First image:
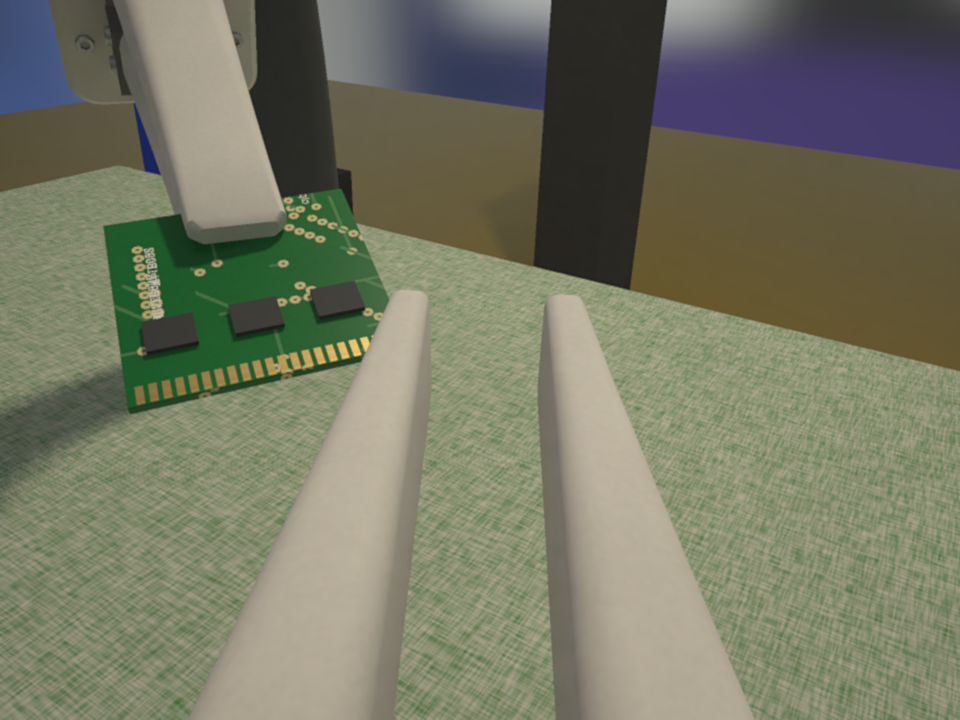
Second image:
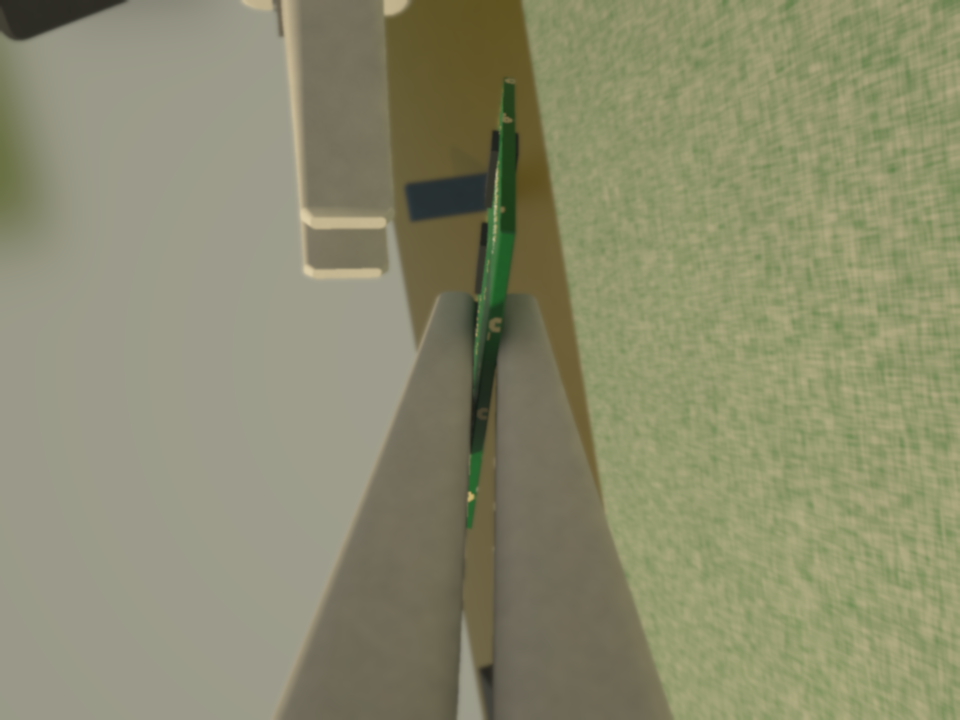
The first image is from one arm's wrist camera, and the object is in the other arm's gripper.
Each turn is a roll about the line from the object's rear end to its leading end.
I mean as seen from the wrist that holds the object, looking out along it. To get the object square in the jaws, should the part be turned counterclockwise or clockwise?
Counterclockwise
